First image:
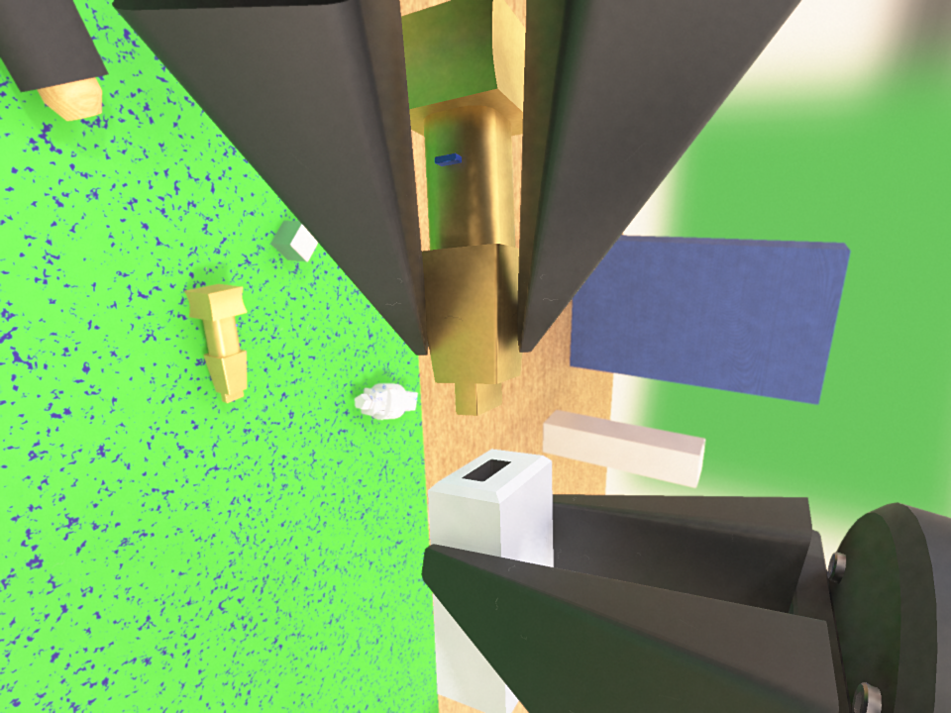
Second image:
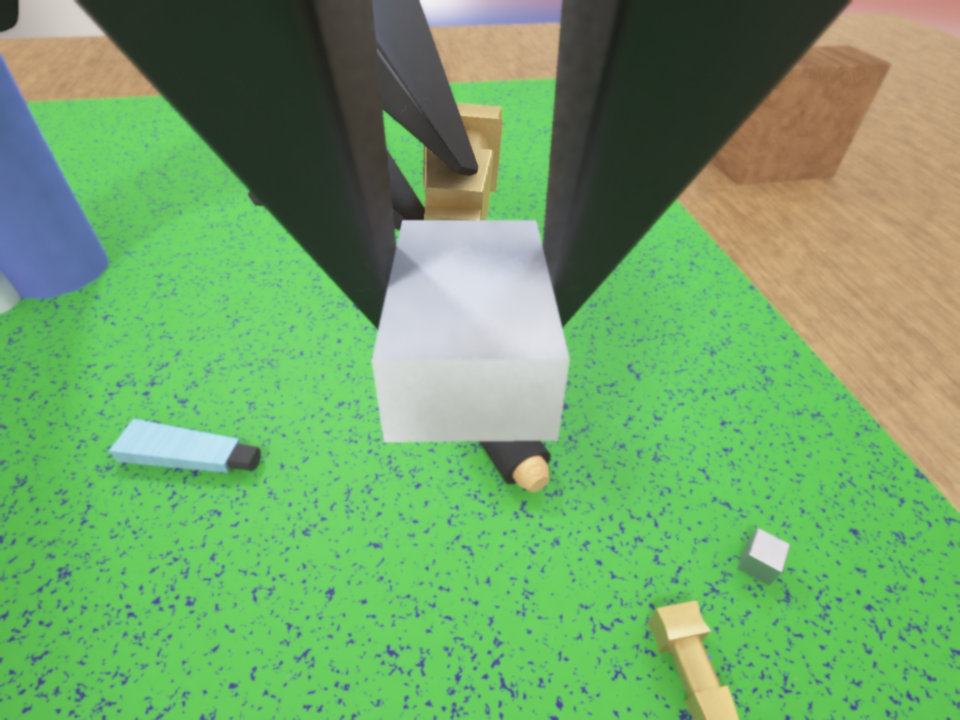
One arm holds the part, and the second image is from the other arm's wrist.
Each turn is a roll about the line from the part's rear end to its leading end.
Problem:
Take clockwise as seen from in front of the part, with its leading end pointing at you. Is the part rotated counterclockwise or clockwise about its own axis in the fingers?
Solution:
Counterclockwise
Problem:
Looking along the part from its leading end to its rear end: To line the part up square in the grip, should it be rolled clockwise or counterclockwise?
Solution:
Clockwise
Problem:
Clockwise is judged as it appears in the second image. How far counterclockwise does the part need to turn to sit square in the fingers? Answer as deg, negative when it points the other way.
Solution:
-25.4
